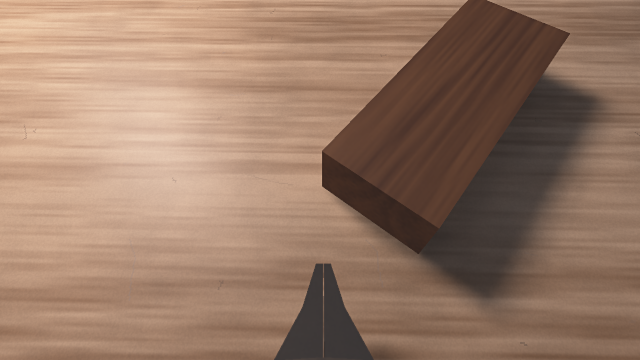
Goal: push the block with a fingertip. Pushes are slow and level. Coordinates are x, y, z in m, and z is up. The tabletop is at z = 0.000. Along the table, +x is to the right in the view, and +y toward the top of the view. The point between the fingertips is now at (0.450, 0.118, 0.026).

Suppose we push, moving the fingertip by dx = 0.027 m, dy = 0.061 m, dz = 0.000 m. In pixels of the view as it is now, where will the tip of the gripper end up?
(384, 130)

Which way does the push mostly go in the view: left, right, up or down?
up

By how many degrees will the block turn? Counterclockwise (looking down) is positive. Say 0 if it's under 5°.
-8

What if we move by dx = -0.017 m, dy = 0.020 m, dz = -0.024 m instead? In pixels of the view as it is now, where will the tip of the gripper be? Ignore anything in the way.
(284, 241)
